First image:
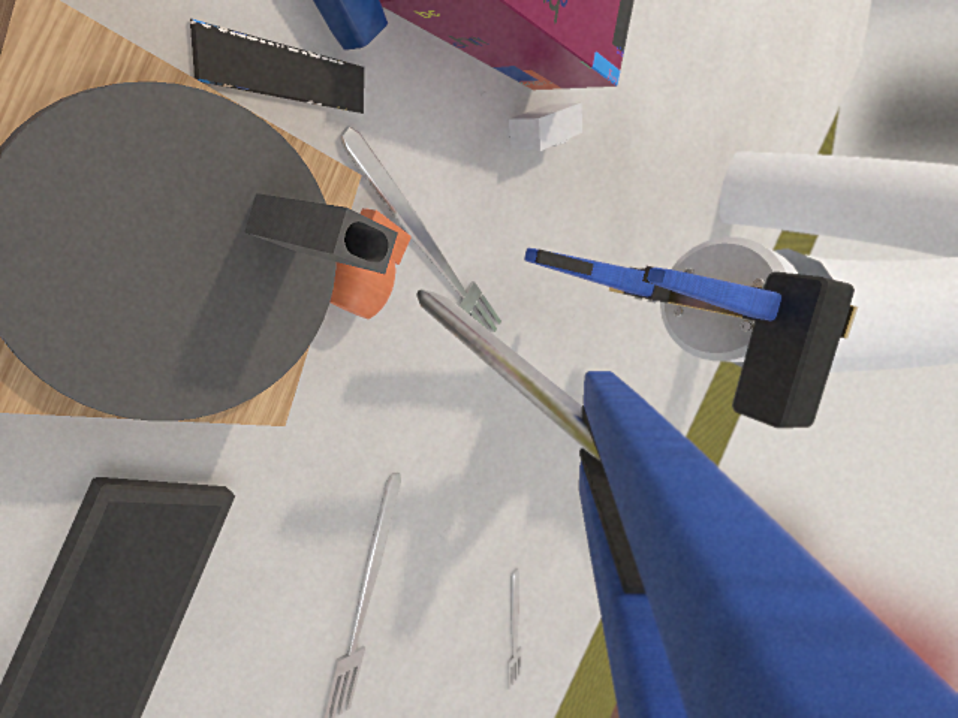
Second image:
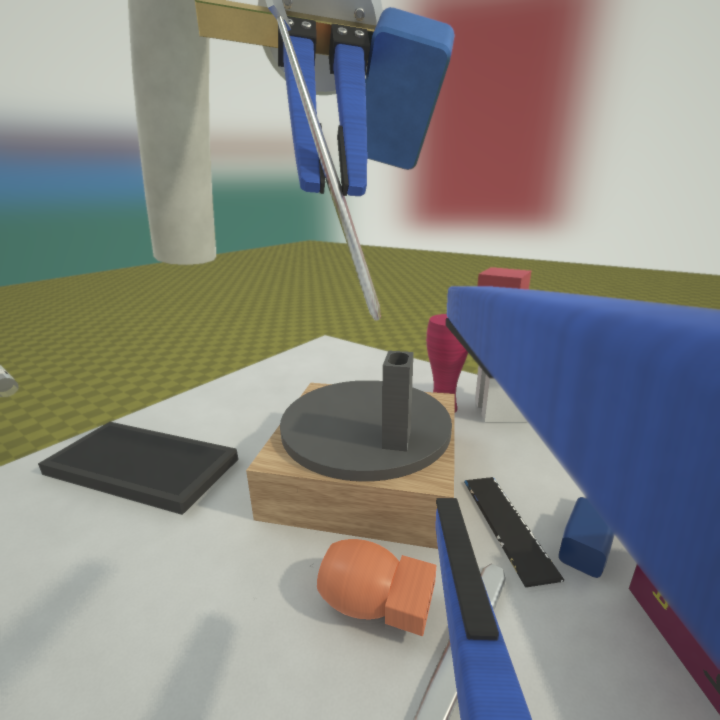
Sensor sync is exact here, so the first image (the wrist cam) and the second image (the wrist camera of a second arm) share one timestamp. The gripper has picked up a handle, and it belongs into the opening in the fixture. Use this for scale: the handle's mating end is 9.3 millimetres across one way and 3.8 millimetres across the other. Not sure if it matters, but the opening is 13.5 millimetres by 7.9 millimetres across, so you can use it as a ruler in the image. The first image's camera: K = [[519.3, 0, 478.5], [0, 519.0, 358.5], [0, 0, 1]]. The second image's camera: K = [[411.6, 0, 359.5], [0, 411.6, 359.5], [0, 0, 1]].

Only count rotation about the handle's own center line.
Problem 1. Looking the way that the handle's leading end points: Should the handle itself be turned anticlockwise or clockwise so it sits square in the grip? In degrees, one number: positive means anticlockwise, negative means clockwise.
18
